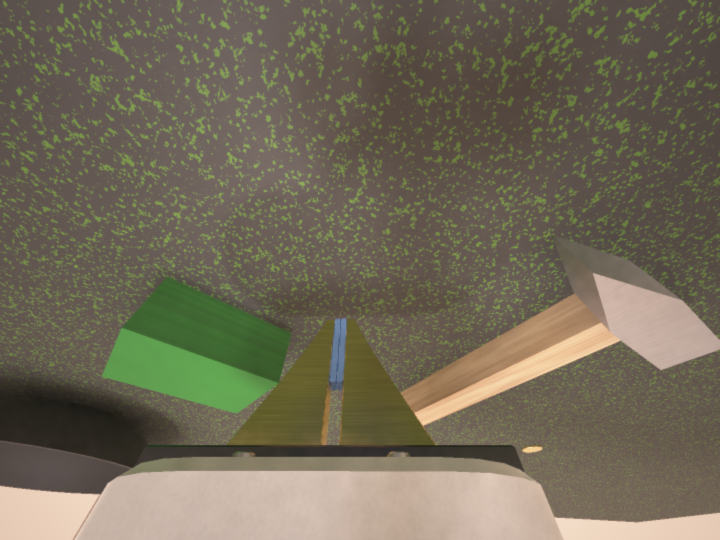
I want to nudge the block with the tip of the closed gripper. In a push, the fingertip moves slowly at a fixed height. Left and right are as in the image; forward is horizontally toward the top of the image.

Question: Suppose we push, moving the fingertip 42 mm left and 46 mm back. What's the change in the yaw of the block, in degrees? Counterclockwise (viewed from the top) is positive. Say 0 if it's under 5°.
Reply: -32

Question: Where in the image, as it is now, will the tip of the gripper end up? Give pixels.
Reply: (268, 375)

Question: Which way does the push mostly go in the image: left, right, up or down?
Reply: left

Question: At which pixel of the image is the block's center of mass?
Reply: (206, 352)

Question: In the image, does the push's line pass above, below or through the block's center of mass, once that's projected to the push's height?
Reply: Below it
